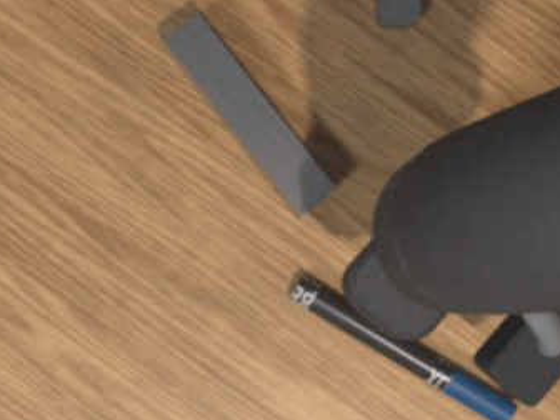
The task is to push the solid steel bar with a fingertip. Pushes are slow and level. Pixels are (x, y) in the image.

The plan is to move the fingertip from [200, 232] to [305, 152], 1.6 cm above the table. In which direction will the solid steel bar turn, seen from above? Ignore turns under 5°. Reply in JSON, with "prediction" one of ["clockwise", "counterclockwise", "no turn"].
{"prediction": "counterclockwise"}
